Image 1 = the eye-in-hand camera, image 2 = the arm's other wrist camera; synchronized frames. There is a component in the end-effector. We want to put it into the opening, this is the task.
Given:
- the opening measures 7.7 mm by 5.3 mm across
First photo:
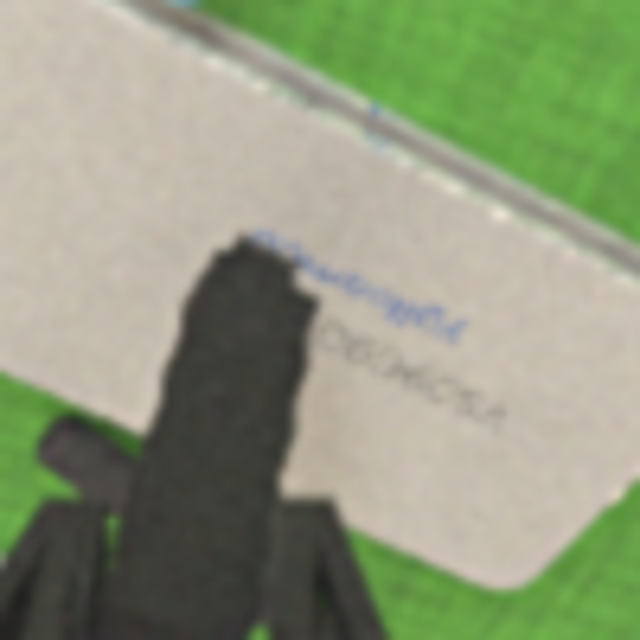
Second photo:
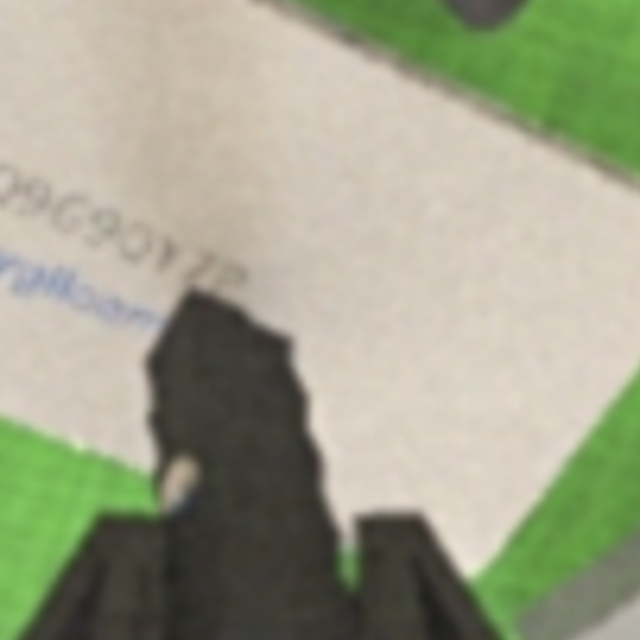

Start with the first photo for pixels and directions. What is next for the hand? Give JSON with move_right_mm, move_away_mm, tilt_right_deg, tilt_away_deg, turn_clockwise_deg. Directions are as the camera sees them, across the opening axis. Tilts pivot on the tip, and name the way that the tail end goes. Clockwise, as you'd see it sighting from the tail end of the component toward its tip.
{"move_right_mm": 0.0, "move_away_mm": -0.1, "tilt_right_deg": 0, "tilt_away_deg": 0, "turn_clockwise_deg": 0}
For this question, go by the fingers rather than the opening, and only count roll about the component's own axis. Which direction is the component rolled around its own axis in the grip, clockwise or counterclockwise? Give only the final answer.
clockwise
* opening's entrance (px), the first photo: [261, 265]
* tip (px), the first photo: [259, 271]
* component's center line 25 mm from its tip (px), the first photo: [221, 427]
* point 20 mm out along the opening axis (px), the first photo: [231, 386]
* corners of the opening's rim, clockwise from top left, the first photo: [240, 233], [303, 264], [281, 296], [220, 266]
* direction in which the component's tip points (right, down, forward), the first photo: [0.10, -0.71, 0.70]
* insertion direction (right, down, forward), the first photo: [0.10, -0.71, 0.70]
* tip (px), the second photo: [214, 324]
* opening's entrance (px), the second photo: [212, 320]
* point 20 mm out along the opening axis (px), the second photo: [230, 427]
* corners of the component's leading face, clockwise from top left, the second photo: [193, 291], [256, 318], [233, 355], [171, 329]
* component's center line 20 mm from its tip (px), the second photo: [231, 431]
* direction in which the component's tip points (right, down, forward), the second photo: [-0.11, -0.52, 0.85]
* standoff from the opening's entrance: 0.9 mm
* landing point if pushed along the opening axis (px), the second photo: [213, 319]
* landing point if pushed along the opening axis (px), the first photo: [261, 266]
